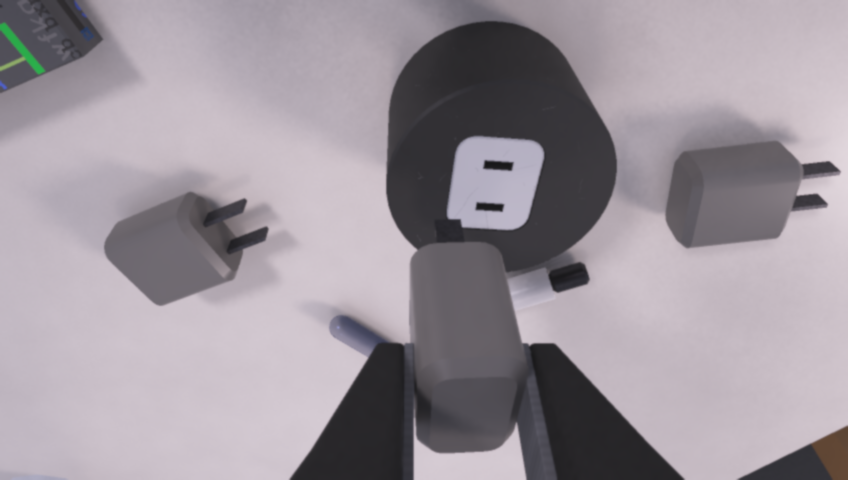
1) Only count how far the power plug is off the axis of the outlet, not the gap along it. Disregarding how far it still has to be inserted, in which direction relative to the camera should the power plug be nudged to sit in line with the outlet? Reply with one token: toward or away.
toward
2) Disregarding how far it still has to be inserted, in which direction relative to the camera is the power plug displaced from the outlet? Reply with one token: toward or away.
away
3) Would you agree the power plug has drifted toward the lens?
No
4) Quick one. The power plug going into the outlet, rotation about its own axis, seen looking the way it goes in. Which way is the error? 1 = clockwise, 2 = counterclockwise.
2
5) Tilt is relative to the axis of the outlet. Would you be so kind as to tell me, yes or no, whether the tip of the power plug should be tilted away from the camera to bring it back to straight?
Yes
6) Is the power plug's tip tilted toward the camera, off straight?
Yes.
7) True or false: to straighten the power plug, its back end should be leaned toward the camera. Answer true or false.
true
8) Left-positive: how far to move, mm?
-13.9 mm
